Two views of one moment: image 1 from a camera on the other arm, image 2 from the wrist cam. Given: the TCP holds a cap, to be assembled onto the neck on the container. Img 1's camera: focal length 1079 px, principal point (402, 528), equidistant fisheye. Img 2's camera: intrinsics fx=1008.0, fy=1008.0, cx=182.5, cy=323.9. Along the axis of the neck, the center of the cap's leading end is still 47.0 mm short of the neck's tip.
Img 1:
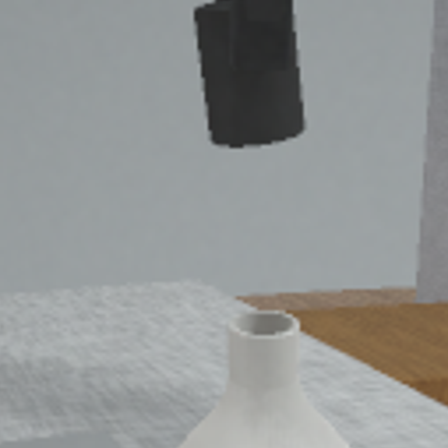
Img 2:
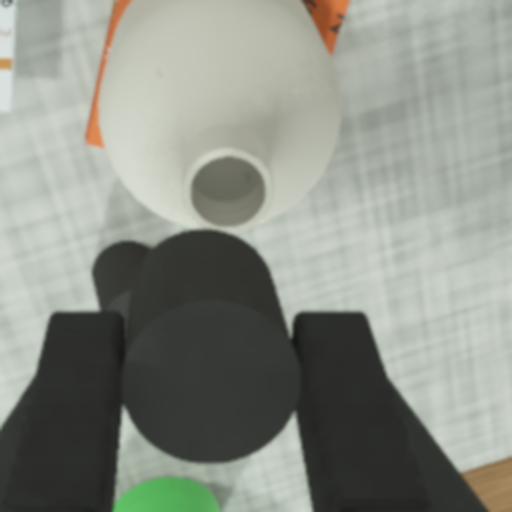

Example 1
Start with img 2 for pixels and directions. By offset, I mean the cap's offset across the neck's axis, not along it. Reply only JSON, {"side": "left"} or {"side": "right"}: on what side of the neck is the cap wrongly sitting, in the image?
{"side": "left"}
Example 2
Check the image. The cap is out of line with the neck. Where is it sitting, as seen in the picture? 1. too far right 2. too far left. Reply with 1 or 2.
2
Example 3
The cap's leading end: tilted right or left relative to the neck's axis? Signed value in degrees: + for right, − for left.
-1.4
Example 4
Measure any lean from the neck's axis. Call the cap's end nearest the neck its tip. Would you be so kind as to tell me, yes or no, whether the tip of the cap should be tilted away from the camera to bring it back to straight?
No
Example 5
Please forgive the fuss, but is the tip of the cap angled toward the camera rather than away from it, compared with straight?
No
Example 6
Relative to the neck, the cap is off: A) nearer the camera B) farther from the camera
A
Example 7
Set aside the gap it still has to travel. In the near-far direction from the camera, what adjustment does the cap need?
Move it farther from the camera.
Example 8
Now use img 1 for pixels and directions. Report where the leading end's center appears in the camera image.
(257, 134)
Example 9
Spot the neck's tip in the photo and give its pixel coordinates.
(263, 323)
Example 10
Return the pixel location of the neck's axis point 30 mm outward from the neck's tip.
(265, 201)
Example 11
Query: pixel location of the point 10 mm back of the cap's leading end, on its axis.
(252, 90)
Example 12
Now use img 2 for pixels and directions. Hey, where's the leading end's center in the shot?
(202, 297)
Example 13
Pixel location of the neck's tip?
(227, 192)
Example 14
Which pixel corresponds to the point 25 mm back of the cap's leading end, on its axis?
(209, 370)
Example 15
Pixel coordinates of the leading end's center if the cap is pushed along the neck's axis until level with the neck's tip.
(198, 179)
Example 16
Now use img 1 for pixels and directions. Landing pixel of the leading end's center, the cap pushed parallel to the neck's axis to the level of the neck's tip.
(256, 332)
